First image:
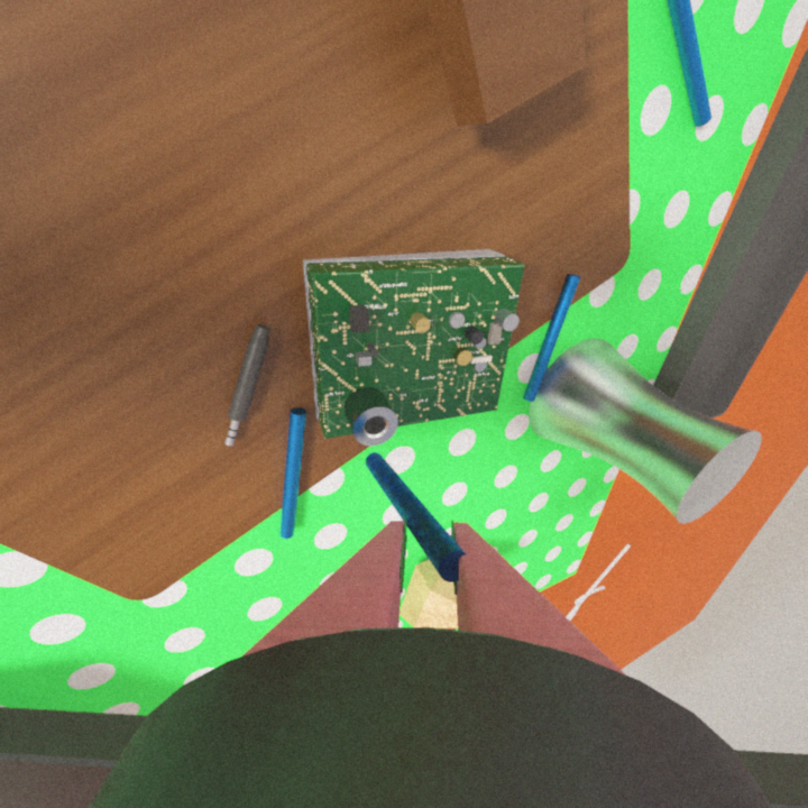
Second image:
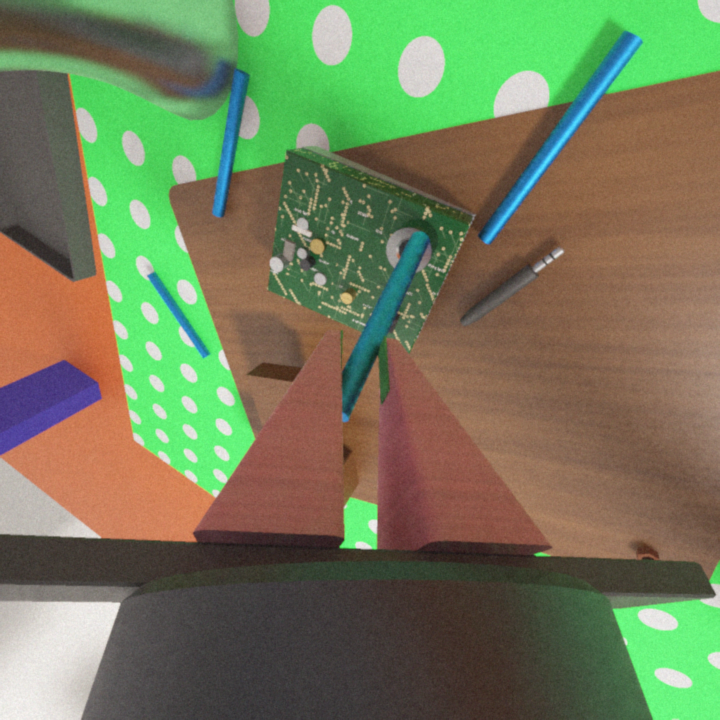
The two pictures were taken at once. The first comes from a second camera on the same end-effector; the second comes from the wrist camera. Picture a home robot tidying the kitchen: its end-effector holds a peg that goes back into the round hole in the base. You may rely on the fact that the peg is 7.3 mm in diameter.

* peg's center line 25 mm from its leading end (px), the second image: (398, 284)
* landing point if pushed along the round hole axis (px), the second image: (424, 233)

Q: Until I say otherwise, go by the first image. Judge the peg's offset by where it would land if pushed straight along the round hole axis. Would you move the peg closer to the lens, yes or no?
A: Yes

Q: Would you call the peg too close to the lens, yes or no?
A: No
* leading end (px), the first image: (374, 461)
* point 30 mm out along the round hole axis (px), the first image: (400, 475)

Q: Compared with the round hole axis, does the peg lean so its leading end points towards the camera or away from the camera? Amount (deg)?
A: away, 20.8°

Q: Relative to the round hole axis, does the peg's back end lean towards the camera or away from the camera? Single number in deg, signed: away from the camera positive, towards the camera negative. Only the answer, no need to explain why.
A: -20.8
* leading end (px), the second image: (419, 240)

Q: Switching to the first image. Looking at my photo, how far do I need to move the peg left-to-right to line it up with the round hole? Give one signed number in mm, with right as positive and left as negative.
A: +6.4 mm

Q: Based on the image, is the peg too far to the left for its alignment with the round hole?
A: Yes
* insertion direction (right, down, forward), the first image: [-0.33, -0.51, 0.80]
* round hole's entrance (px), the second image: (408, 251)
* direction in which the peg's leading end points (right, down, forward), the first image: [-0.30, -0.16, 0.94]
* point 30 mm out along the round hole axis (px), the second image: (389, 276)
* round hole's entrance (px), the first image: (376, 427)
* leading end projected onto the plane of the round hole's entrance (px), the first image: (367, 446)

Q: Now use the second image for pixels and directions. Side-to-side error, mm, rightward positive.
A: 6.0 mm

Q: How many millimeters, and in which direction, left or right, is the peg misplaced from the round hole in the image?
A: 6.0 mm, right

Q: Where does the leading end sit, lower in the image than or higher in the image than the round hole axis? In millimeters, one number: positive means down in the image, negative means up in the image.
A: -7.6

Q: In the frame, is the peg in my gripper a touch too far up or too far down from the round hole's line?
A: up
